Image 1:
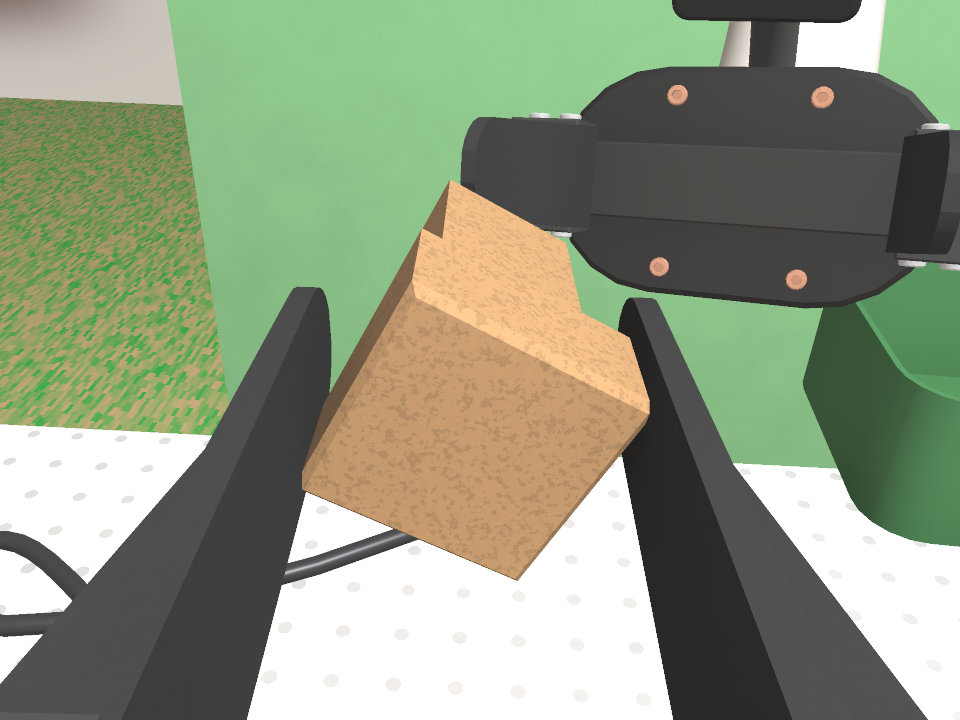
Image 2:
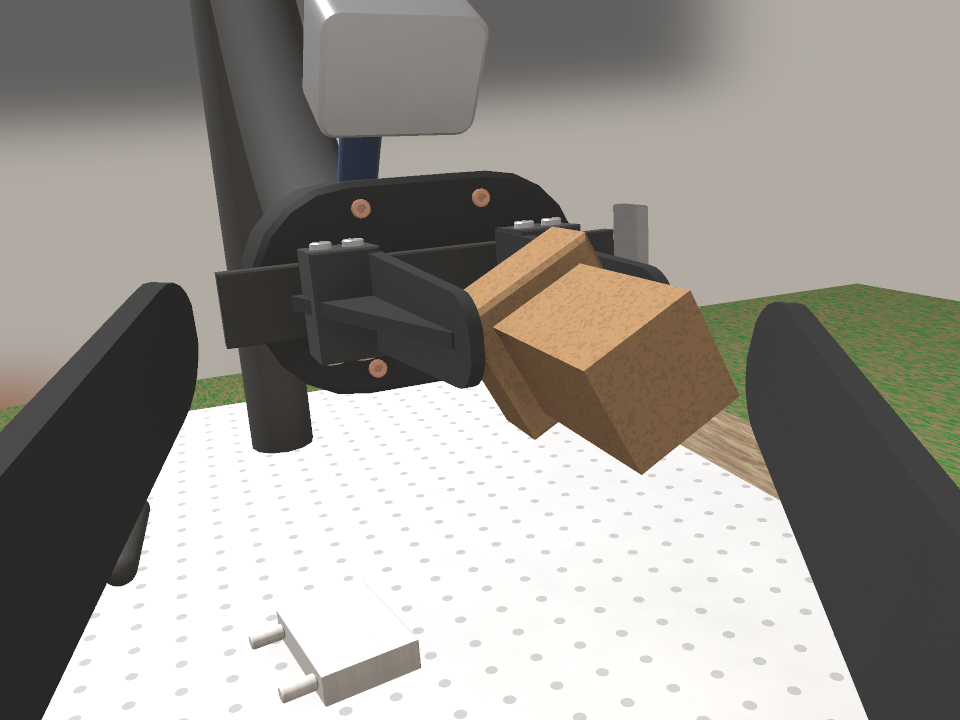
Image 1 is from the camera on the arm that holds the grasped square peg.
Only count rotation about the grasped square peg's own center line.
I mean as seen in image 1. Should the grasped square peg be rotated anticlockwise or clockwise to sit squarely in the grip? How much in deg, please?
anticlockwise, 28°
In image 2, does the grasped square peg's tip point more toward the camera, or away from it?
toward
